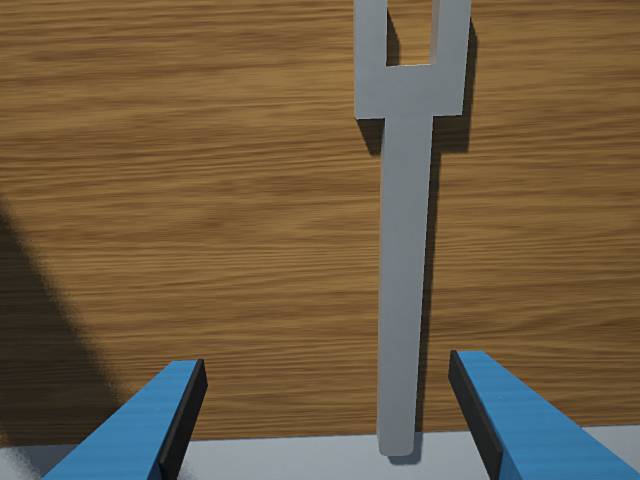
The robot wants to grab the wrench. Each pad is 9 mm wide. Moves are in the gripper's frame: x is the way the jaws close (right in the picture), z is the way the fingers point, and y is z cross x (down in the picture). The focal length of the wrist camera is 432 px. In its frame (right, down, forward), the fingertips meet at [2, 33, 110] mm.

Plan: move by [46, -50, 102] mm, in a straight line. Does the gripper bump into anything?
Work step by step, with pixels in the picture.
Path of the gripper's tip: [327, 367] to [425, 113]
Height above the table: 122 mm to 21 mm
Nothing is in the way.
Answer: No.

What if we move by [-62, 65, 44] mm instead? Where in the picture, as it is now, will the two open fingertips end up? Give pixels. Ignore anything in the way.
[100, 434] and [252, 429]

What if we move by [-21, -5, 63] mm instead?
[189, 253] and [349, 248]

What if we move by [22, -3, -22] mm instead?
[284, 426] and [585, 416]

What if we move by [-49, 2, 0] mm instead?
[18, 384] and [258, 376]
